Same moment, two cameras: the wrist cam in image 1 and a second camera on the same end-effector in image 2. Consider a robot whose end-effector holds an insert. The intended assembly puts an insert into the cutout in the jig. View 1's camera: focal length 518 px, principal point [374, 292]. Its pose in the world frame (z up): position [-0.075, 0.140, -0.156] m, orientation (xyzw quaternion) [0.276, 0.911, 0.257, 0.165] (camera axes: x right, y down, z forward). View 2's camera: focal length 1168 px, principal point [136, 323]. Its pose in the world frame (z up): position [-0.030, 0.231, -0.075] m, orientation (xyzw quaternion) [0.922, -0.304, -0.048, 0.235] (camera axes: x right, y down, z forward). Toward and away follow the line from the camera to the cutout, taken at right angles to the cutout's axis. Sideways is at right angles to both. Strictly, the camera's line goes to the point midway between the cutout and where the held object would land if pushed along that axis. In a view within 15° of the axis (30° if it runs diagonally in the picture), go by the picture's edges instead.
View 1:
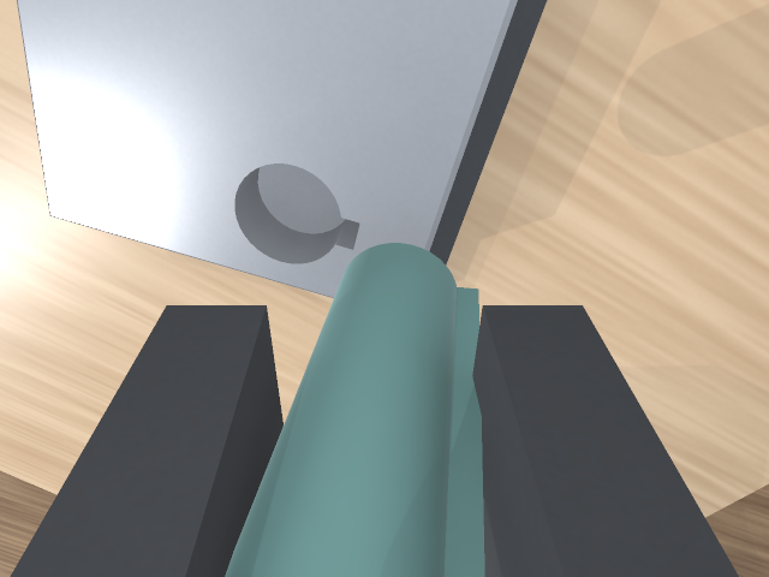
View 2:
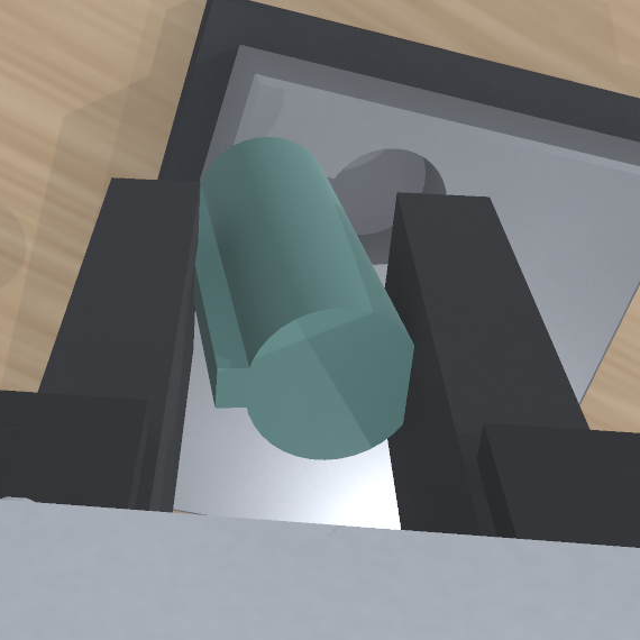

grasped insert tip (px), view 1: [398, 295]
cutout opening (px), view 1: [287, 216]
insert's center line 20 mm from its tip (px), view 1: [378, 390]
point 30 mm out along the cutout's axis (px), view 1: [211, 330]
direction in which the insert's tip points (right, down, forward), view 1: [0.15, -0.54, 0.82]
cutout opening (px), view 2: [384, 208]
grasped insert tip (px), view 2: [263, 199]
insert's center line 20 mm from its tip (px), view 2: [287, 265]
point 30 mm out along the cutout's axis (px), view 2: [445, 301]
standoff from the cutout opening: 11.0 mm
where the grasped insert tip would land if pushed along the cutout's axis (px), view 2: [251, 170]
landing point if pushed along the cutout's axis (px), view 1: [406, 257]

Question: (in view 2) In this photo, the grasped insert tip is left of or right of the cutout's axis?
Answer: left

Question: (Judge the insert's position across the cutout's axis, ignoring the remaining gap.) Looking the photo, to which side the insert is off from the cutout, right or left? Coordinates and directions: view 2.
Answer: Left

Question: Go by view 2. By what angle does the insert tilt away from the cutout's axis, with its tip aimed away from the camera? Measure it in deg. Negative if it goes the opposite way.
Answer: -1

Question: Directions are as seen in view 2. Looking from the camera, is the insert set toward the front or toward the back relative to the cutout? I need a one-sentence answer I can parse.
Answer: It is set toward the front.

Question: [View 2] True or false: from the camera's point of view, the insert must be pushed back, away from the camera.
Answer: True

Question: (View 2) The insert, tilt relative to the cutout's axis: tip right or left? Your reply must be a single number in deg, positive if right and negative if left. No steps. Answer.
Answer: 1

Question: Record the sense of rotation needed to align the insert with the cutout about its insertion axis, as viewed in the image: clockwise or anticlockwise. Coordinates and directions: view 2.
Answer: clockwise

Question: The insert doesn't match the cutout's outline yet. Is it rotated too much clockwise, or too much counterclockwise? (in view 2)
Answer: It's rotated too much counterclockwise.

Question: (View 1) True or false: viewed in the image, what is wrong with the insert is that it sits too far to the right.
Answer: True

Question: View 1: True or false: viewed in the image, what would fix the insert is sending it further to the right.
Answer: False
